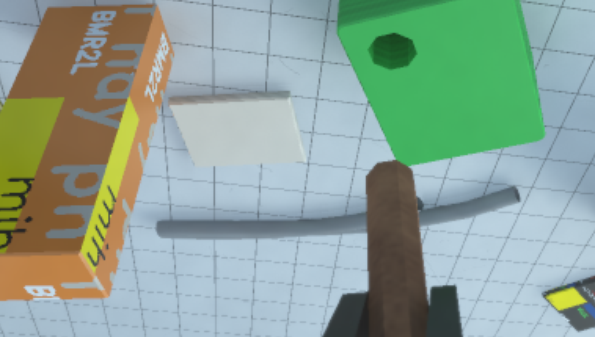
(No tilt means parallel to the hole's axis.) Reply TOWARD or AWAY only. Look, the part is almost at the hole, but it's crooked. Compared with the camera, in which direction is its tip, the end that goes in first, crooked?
AWAY
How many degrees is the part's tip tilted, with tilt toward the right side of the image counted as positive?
-2°
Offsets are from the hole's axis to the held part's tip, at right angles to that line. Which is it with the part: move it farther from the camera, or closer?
Move it farther from the camera, 1 mm.
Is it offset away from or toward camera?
Toward
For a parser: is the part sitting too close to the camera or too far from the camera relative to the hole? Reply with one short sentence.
It is too close to the camera.
